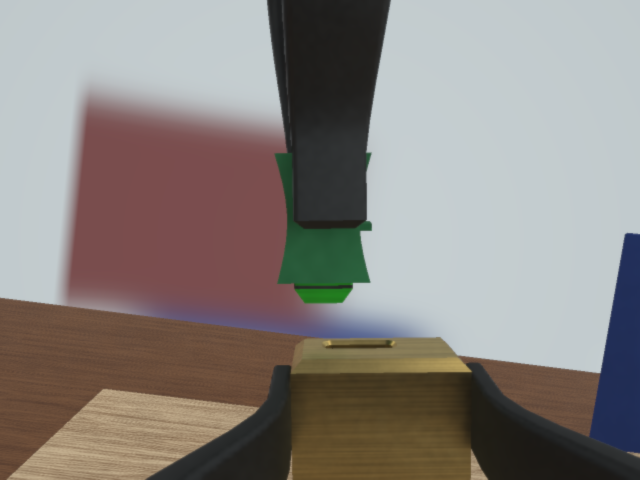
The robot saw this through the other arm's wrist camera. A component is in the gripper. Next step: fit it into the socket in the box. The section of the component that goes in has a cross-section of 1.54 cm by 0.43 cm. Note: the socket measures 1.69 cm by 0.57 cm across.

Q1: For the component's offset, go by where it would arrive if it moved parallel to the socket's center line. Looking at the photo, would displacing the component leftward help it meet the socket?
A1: No
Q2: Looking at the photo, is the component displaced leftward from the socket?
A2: Yes
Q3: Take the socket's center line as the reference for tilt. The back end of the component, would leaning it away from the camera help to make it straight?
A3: Yes
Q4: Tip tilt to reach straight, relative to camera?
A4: 5.4° toward the camera.
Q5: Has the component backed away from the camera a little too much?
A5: Yes
